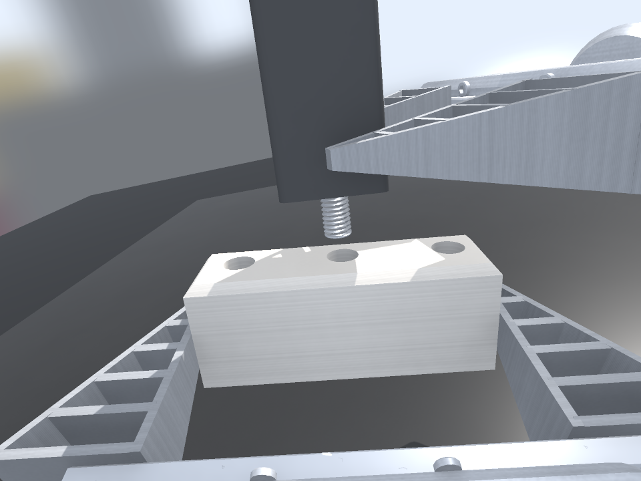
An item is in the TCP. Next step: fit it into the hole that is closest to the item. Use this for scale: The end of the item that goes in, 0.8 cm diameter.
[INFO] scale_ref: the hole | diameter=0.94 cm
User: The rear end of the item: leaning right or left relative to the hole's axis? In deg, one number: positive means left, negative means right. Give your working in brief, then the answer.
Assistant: Leading end at (338,234)
50 mm back along its center line: (317,41)
If it were straight, that would be at (323,40)
The difference has a component of 5.9 px left
At about 4.13 px/mm, that's 5.9 / 4.13 = 1.4 mm
Its rear end leans asin(1.4 / 50) = 2° that way, so its leading end points right
=> 2

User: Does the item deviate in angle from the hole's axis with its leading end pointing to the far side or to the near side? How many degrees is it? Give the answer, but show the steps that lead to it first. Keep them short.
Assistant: If it were straight, the item would be seen about 69° from end-on
It's seen about 71° from end-on
Its rear end leans 71 - 69 = 2° to the far side, so its leading end points to the near side
=> near side, 2°

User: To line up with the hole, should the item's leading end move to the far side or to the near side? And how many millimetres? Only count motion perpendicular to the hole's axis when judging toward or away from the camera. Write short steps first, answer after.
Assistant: Leading end at (338,234), hole at (342,255)
Gap along the axis ≈ 6.7 mm
Pushed straight in, it lands at (339,255)
Its miss has a component of 0.3 px to the near side
Scale that way ≈ 1.38 px/mm
Offset = 0.3 / 1.38 = 0.2 mm
=> far side, 0.2 mm

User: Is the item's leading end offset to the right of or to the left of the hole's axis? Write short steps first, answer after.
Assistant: Leading end at (338,234), hole at (342,255)
Gap along the axis ≈ 6.7 mm
Pushed straight in, it lands at (339,255)
Its miss has a component of 2.8 px left
Scale that way ≈ 3.44 px/mm
Offset = 2.8 / 3.44 = 0.8 mm
=> left
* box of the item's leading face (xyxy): [324, 229, 351, 238]
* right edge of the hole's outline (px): (358,254)
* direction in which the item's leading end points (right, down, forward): [0.11, 0.94, 0.34]
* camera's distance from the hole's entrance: 12.1 cm
